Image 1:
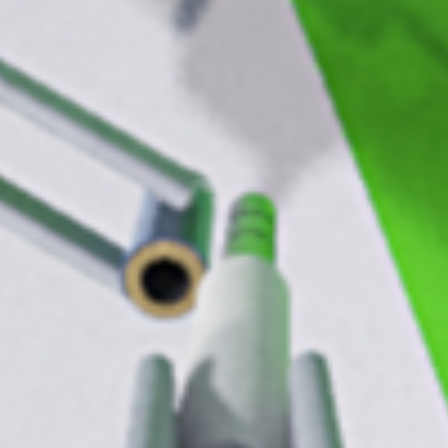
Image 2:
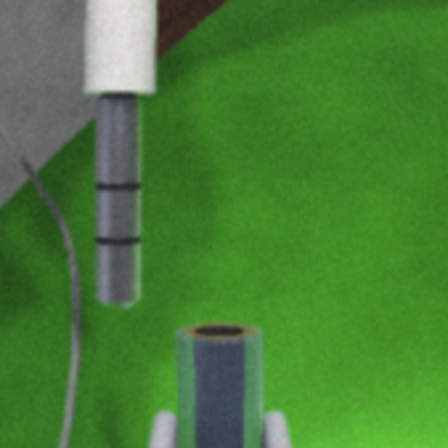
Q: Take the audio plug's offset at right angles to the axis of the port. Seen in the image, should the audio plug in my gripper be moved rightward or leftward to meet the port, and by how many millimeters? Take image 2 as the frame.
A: Rightward, 14.2 mm
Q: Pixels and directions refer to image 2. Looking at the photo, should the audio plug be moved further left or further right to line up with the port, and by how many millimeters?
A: Further right, 14.2 mm
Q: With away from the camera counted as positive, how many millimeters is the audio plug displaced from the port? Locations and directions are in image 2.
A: 5.5 mm
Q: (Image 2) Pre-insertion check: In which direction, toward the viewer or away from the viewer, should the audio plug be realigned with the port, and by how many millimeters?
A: Toward the viewer, 5.5 mm
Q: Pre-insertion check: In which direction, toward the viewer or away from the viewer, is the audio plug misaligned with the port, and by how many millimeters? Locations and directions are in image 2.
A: Away from the viewer, 5.5 mm
